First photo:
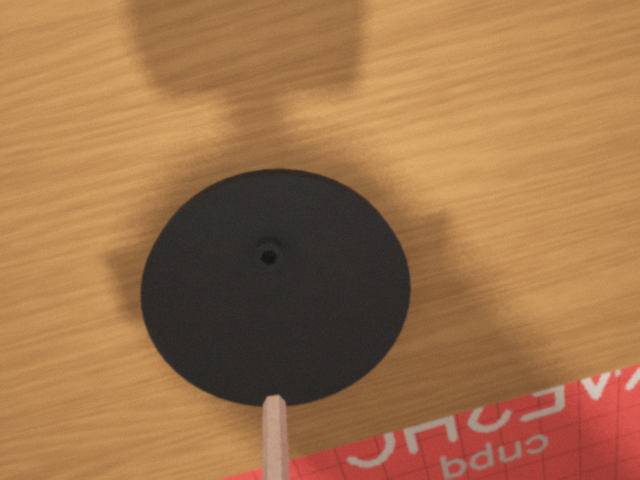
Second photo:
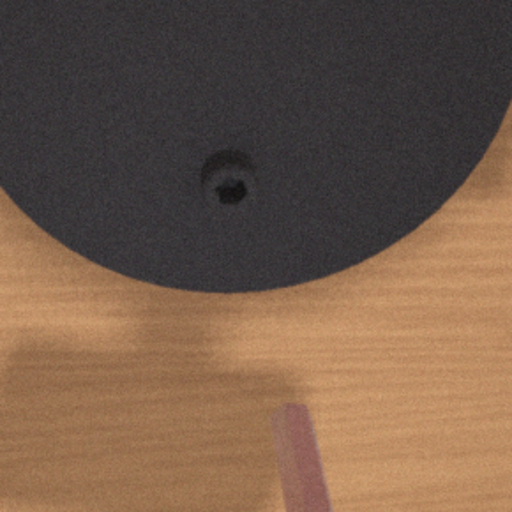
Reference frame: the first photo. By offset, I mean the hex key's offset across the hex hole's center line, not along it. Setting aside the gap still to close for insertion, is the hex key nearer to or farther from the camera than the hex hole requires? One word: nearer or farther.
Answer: farther
